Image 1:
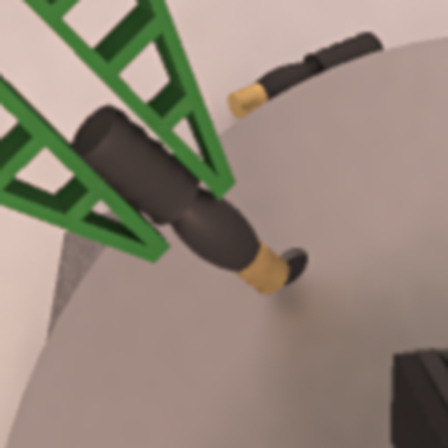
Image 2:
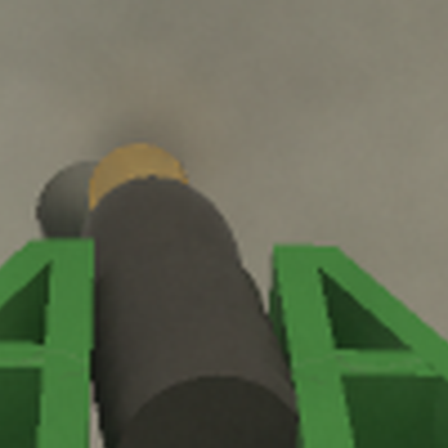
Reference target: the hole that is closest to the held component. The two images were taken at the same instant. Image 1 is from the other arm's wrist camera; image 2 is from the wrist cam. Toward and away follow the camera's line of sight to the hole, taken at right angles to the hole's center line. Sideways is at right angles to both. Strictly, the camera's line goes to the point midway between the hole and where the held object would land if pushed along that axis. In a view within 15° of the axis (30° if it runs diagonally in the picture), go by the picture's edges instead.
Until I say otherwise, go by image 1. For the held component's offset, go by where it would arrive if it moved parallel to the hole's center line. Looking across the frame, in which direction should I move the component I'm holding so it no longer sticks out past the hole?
To the right.
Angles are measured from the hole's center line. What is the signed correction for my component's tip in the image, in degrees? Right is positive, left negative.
-5°
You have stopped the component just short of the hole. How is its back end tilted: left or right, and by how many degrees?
Left, 5°
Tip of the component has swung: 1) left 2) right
2
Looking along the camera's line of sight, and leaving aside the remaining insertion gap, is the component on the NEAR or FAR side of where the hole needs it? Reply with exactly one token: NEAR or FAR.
NEAR
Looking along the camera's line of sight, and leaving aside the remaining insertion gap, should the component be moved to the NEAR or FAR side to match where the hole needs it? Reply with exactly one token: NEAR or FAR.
FAR
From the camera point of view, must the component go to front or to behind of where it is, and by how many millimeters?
To behind, 3 mm
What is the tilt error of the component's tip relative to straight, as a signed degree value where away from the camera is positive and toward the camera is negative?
-2°
